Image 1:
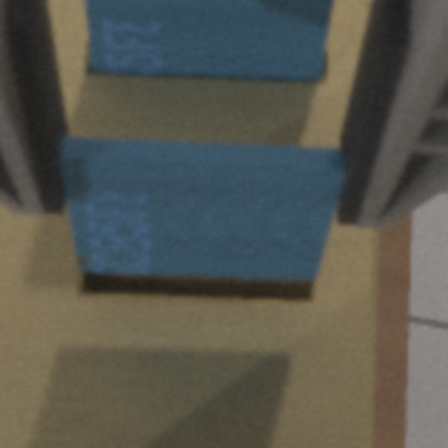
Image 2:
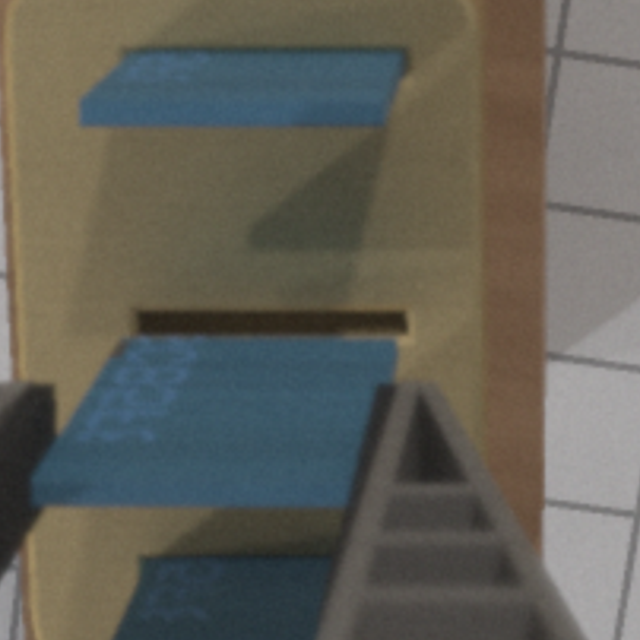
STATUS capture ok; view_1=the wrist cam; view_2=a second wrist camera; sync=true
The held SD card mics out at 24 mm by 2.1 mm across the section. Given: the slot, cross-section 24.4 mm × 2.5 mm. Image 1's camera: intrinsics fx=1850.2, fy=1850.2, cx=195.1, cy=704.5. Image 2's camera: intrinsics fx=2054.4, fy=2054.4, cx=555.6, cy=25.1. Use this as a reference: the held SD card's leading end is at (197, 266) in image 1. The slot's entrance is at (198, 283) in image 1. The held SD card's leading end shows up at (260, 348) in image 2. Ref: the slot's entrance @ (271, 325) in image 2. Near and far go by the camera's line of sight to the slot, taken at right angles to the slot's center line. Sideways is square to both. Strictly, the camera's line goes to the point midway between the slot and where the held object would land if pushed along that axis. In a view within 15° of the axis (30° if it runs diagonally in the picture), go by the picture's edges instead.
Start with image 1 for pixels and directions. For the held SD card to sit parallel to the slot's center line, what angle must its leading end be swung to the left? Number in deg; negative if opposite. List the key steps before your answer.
Leading end at (197, 266)
30 mm back along its center line: (203, 162)
If it were straight, that would be at (201, 161)
The difference has a component of 1.6 px to the right
At about 11.78 px/mm, that's 1.6 / 11.78 = 0.1 mm
Its tail end leans asin(0.1 / 30) = 0° that way
=> 0
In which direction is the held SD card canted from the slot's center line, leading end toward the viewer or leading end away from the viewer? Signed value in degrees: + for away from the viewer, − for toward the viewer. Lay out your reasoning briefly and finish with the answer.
If it were straight, the held SD card would be seen about 17° from end-on
It's seen about 17° from end-on
Its tail end leans 17 - 17 = 0°
=> 0
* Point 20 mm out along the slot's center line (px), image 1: (200, 222)
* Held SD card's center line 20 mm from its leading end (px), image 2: (224, 432)
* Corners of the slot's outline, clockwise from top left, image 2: (135, 312), (407, 312), (407, 338), (136, 338)
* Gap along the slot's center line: 6.3 mm
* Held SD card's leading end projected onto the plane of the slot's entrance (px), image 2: (270, 325)
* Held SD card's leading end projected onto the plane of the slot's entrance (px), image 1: (197, 283)
